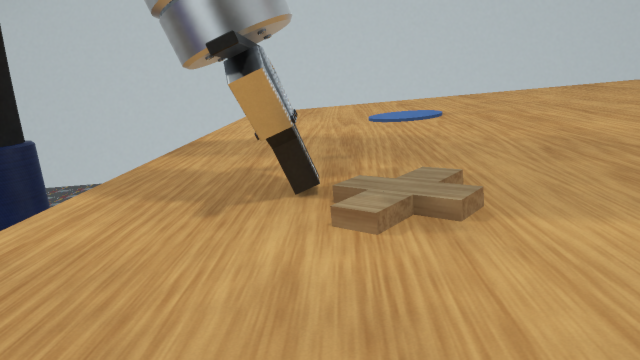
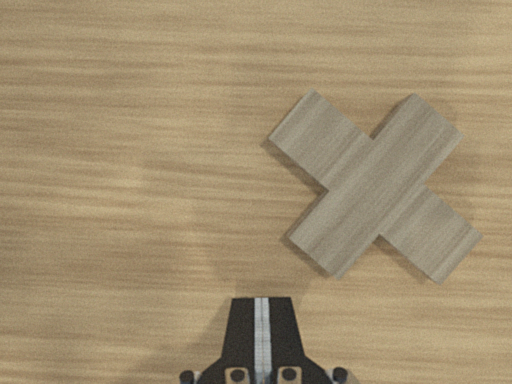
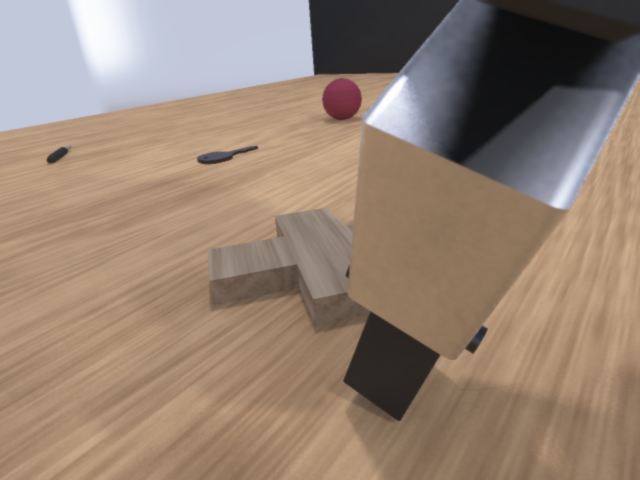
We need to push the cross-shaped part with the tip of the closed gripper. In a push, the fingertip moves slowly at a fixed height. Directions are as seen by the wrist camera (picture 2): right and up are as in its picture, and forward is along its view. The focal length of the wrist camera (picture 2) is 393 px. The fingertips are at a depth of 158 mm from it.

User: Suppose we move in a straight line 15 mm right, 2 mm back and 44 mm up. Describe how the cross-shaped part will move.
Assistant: It slides, and turns clockwise by about 20° (seen from above).
